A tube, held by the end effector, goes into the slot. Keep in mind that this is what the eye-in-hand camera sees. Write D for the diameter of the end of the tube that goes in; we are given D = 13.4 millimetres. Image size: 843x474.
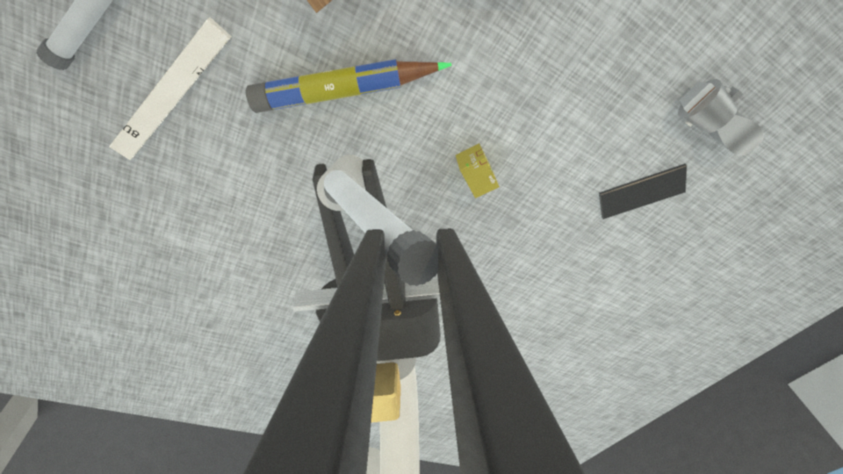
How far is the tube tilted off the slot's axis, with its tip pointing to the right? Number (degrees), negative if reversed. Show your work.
Tip at [336, 182]
50 mm back along its center line: [368, 213]
If it were straight, that would be at [315, 210]
The difference has a component of 50.4 px to the right
At about 2.37 px/mm, that's 50.4 / 2.37 = 21.3 mm
Its back end leans asin(21.3 / 50) = 25° that way, so its tip points to the left
So: -25
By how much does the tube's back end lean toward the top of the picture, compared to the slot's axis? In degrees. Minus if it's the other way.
-3
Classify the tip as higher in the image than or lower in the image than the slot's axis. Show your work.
Tip at [336, 182], slot at [338, 190]
Gap along the axis ≈ 4.6 mm
Pushed straight in, it lands at [337, 180]
Its miss has a component of 10.3 px toward the top of the picture
Scale that way ≈ 1.82 px/mm
Offset = 10.3 / 1.82 = 5.7 mm
So: higher
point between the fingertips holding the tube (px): [410, 247]
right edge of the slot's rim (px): [352, 190]
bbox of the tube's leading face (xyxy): [324, 171, 347, 193]
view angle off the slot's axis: 17 deg
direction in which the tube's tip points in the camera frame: [-0.44, -0.37, 0.82]
